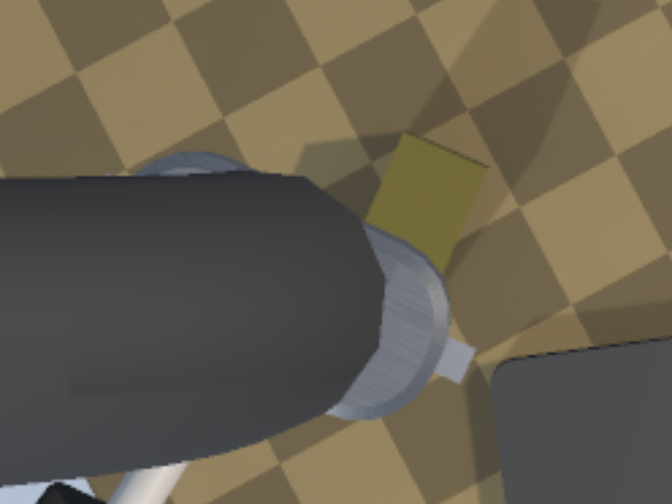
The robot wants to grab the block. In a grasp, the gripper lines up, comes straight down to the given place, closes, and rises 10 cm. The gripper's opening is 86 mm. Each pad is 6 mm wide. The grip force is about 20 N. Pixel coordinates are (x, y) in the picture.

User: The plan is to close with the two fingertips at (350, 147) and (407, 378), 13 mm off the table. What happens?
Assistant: It slips out as the fingers close.
